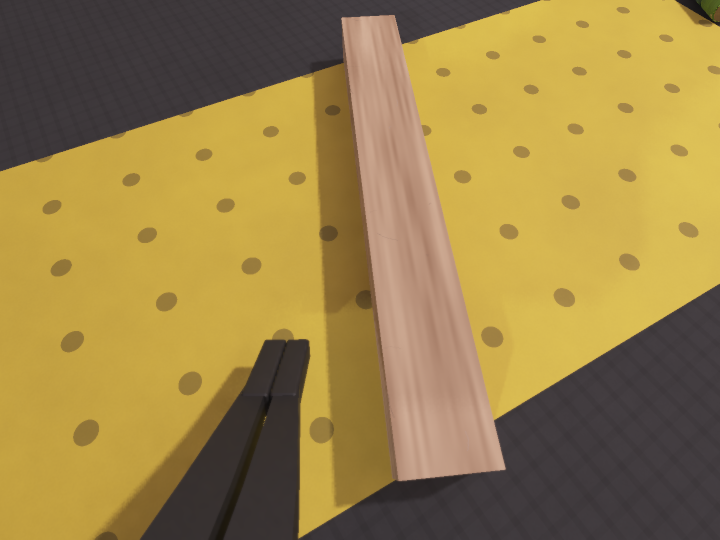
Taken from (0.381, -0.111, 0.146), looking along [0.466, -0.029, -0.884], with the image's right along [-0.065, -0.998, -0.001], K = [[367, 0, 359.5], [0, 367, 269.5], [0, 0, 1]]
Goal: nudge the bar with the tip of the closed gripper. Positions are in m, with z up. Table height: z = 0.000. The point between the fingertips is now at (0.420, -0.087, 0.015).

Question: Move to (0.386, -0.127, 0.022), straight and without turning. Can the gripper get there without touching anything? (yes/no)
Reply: no
